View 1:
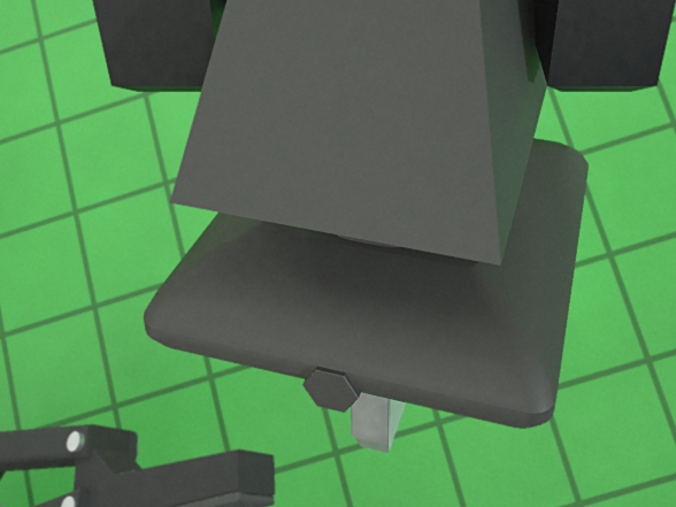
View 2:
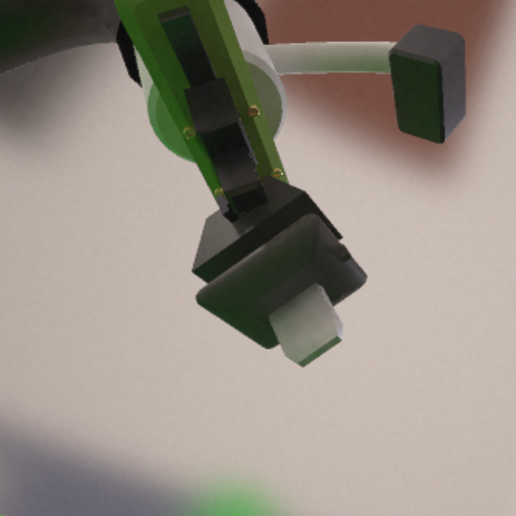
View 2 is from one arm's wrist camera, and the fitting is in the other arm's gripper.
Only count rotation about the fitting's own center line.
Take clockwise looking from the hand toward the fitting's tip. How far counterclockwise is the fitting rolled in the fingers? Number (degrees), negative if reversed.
-16

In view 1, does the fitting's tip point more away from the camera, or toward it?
Away

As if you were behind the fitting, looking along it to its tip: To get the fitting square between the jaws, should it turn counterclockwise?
Yes

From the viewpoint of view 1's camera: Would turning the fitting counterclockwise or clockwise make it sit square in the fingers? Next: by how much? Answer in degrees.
16° counterclockwise
